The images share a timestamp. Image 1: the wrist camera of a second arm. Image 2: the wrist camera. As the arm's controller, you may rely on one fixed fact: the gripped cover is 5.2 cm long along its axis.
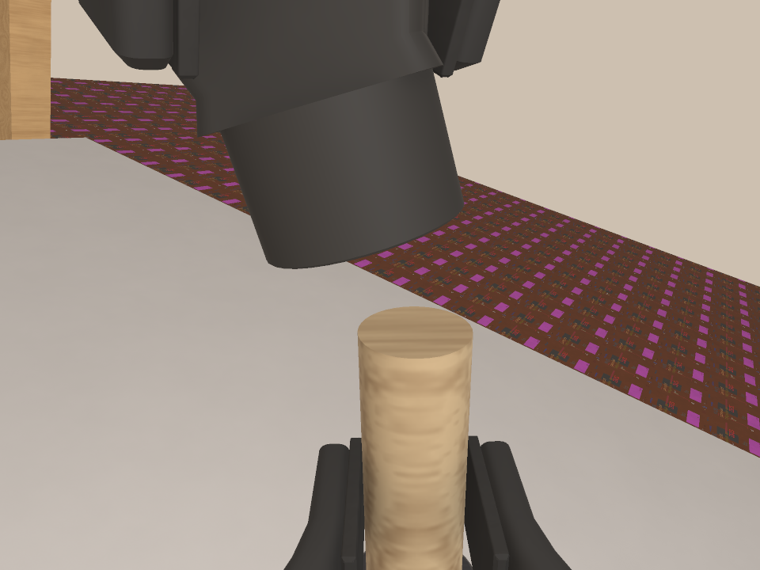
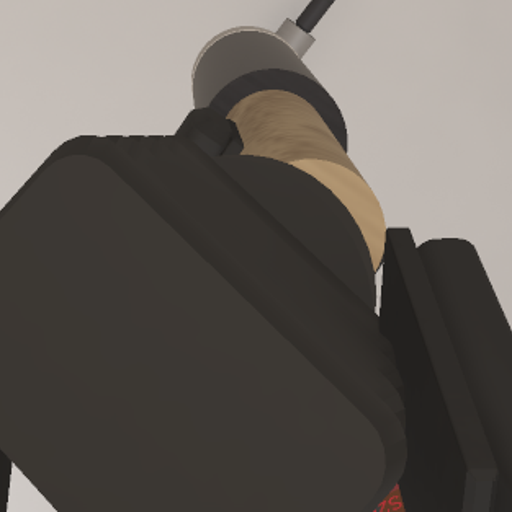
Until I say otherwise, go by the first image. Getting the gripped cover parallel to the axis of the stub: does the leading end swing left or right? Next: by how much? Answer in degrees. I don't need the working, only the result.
15 deg left

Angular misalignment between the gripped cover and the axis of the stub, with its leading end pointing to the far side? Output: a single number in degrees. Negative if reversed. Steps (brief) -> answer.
If it were straight, the gripped cover would be seen about 73° from end-on
It's seen about 77° from end-on
Its tail end leans 77 - 73 = 4° to the far side, so its leading end points to the near side
Final answer: -4

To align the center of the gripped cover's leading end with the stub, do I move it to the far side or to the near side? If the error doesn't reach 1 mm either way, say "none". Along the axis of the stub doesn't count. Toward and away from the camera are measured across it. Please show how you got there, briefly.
The first image: leading end at (364, 229), stub at (414, 330)
The second image: leading end at (243, 286), stub at (311, 233)
Let g be the gap along the axis, d the offset away from the first image's camera, and s the offset to the right in the first image
s ≈ -6.9 mm
In the first image it looks 13.0 mm out along the axis: 0.89 g + 0.45 d + 0.02 s = 13.0
In the second image it looks -8.4 mm across the axis (right is positive): 0.85 d + 0.53 s = -8.4
Solving: g = 17.6 mm, d = -5.6 mm
Final answer: Far side

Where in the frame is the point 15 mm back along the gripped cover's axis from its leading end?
(331, 115)

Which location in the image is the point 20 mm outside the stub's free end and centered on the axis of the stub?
(415, 200)

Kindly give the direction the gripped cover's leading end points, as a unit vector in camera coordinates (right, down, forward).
[0.27, 0.91, 0.31]

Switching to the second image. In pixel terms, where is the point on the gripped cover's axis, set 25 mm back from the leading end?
(207, 324)

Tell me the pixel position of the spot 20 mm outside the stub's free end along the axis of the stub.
(334, 288)

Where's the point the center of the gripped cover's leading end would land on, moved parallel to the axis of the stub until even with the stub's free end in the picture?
(234, 238)

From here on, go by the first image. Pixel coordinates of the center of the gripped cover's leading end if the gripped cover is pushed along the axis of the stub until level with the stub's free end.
(368, 348)

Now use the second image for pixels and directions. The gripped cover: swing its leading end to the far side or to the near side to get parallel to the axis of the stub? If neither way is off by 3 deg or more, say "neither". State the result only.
Near side

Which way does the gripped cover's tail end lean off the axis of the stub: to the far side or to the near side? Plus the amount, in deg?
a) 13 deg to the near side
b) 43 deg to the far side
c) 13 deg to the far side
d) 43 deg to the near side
a
